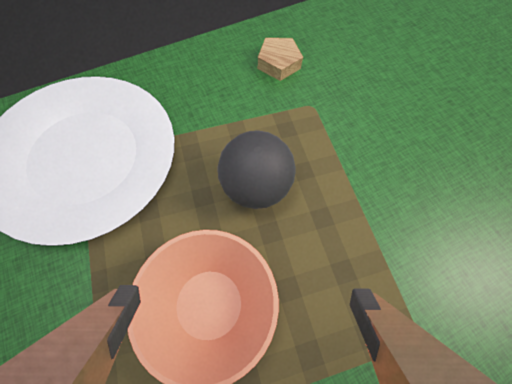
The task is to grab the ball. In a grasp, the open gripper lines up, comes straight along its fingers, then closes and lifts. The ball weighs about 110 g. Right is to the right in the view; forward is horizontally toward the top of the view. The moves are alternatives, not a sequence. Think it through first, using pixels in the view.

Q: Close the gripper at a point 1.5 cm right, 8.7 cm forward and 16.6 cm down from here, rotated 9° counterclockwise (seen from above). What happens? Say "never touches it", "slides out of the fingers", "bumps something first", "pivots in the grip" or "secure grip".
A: Open fingertips: [224, 218] and [298, 208]
Their height above the table: -0.2 cm
Way in: a finger hits the bowl at [224, 241].
Answer: bumps something first

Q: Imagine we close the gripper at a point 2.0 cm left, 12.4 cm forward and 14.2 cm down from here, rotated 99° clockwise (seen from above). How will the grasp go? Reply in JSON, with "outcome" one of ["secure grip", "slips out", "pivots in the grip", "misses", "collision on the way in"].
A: Open fingertips: [218, 205] and [234, 137]
Their height above the table: 2.1 cm
Way in: clear.
The fingers overlap it by 1.1 cm from their tips.
They meet a corner or a slope.
That's too steep for friction to hold.
Answer: {"outcome": "slips out"}
